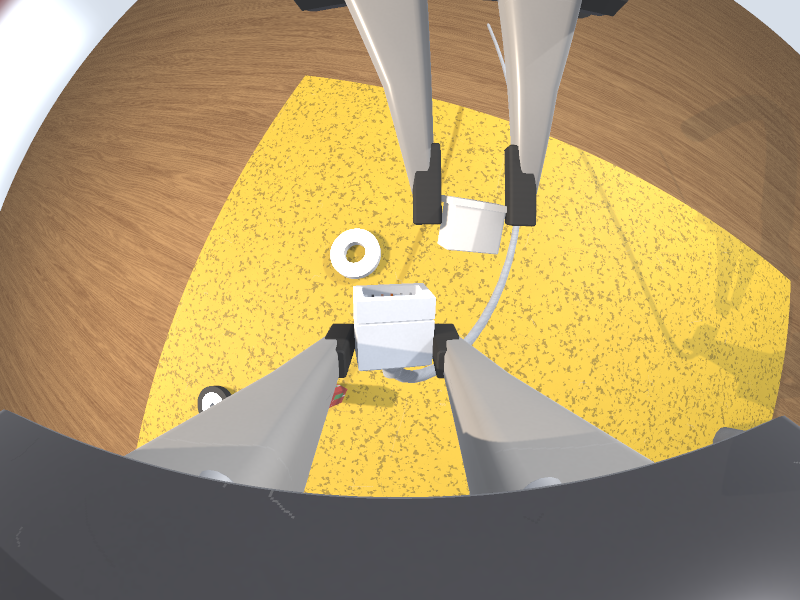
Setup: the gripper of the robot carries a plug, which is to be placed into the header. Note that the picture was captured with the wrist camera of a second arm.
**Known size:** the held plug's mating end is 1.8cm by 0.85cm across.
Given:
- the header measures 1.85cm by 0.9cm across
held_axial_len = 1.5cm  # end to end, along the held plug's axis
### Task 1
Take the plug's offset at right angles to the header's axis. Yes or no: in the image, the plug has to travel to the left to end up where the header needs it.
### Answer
Yes
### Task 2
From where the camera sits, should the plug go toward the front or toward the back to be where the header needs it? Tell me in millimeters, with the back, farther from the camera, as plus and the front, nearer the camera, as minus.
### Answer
-6.3 mm
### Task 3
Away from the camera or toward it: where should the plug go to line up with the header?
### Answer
Toward it
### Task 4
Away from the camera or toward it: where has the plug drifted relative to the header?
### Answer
Away from it
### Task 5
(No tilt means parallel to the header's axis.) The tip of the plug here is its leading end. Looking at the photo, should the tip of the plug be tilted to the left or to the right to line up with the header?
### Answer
To the right.
